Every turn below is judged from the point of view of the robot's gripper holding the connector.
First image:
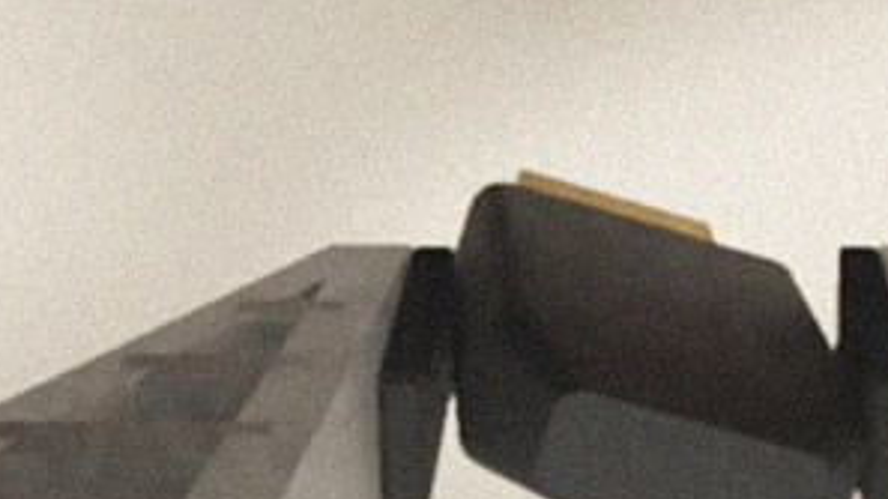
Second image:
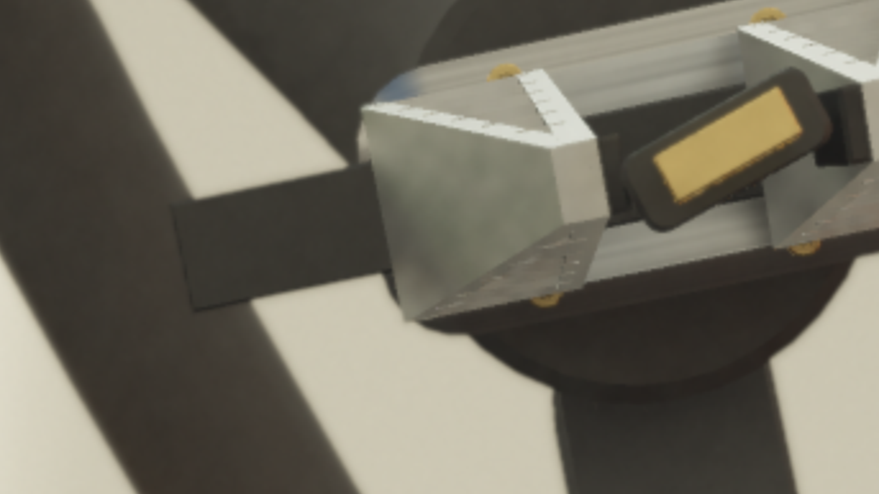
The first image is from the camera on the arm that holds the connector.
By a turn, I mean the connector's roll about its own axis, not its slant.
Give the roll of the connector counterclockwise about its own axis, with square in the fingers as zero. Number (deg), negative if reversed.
-18

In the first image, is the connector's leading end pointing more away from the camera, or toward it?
away
